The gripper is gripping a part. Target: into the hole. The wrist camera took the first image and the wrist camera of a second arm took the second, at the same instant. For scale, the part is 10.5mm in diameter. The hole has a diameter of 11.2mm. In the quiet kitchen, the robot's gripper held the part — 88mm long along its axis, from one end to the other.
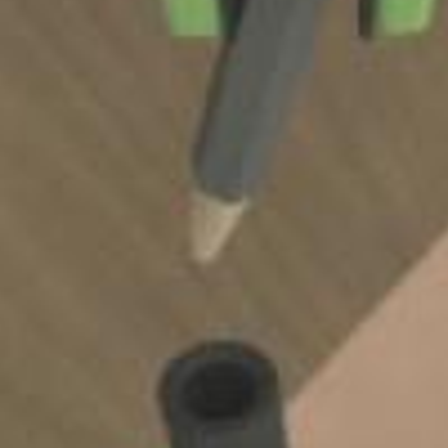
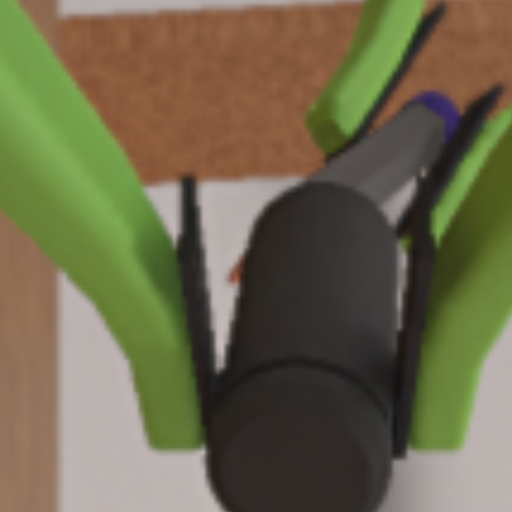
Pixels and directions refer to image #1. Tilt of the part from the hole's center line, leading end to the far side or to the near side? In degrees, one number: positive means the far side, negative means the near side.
+11.0
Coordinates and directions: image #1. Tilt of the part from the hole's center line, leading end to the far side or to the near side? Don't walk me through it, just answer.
far side
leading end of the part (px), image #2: (229, 280)
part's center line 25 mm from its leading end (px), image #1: (226, 173)
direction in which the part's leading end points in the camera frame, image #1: [-0.24, 0.50, 0.83]
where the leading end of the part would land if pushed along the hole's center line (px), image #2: (222, 314)
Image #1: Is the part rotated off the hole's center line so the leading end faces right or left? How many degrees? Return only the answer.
15.5° left
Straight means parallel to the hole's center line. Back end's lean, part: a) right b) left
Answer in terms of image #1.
a
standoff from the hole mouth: 8.8 mm
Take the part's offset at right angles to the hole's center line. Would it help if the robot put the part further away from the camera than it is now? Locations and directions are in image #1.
No
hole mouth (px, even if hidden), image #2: (322, 258)
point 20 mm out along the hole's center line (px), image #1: (200, 296)
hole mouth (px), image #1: (217, 386)
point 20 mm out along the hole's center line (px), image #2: (331, 187)
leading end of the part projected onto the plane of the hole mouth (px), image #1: (202, 315)
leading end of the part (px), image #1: (195, 277)
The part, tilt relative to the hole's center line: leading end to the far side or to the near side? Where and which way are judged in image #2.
near side
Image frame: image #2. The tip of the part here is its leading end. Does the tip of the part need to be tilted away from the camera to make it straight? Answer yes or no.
yes
